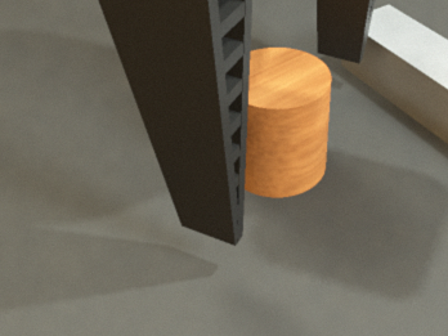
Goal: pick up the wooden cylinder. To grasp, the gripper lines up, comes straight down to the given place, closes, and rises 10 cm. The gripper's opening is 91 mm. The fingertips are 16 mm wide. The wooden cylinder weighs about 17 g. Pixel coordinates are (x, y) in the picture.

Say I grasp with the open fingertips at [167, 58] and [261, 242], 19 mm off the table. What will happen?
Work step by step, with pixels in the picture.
Way in: clear.
The fingers overlap it by 16 mm from their tips.
They meet a corner or a slope.
That's too steep for friction to hold.
Answer: It slips out as the fingers close.
